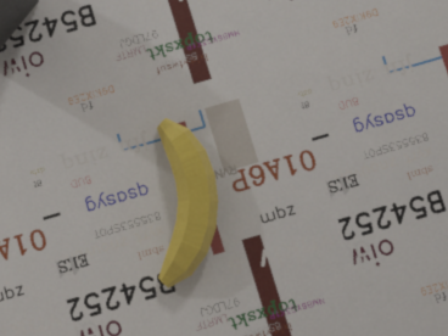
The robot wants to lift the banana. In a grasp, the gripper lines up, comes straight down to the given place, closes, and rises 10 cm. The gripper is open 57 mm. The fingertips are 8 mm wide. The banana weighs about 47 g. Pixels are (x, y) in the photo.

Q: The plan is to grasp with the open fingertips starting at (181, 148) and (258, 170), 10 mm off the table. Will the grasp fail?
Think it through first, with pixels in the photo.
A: Way in: a finger hits the banana at (180, 149).
Answer: Yes
